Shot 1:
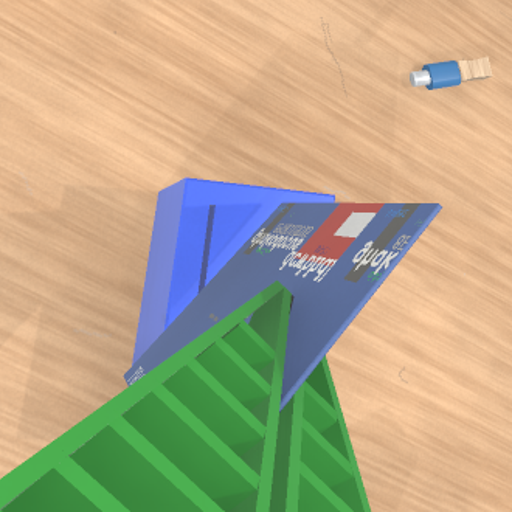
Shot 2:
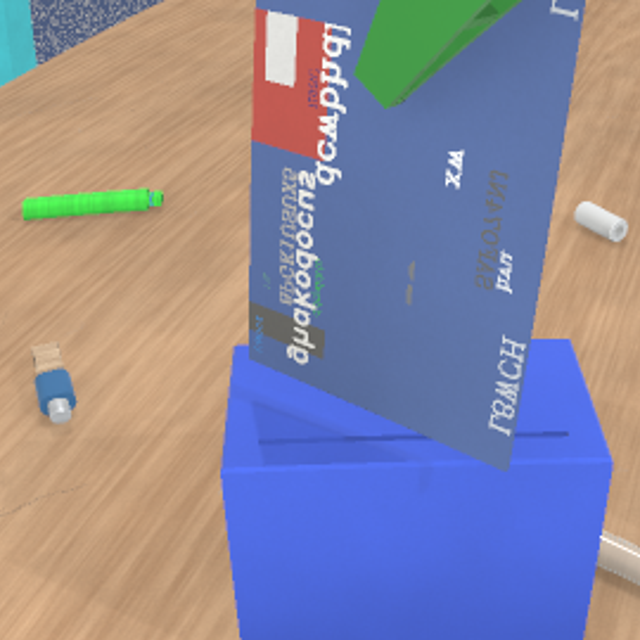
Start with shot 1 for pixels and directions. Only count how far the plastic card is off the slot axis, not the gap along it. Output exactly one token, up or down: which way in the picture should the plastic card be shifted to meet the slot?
down
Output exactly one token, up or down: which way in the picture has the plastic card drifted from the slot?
up
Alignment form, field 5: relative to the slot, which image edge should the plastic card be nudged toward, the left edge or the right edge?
Left edge
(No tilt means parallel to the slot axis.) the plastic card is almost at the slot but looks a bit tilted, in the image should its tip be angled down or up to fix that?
its tip should be angled down.
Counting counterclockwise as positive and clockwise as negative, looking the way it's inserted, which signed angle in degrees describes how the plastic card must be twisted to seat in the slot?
37°
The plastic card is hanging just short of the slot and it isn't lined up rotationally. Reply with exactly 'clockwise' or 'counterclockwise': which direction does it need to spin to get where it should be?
counterclockwise
